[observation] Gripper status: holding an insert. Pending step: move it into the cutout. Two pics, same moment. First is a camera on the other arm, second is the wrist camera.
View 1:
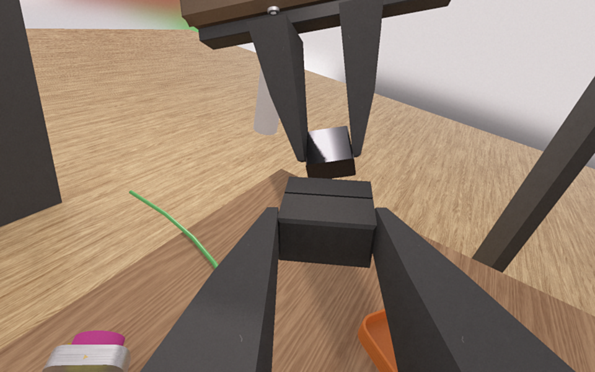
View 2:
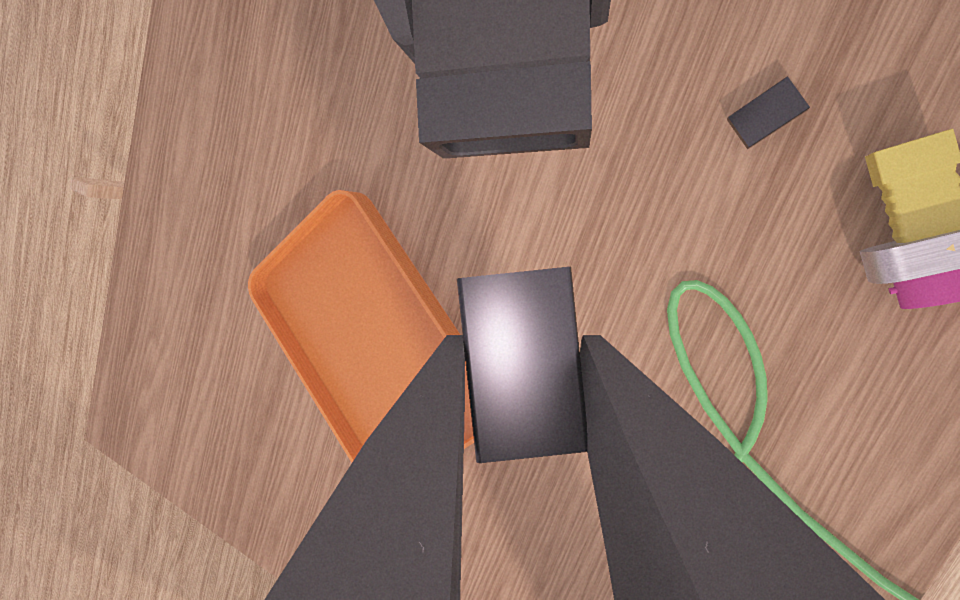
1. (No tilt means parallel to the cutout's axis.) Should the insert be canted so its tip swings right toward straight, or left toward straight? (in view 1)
Left
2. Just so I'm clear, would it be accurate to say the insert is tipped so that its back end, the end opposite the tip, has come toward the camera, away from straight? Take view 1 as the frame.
Yes
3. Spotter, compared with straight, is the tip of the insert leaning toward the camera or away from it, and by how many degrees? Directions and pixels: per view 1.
Away from the camera, 3°
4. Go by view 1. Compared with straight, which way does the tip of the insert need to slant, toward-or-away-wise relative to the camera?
Toward the camera
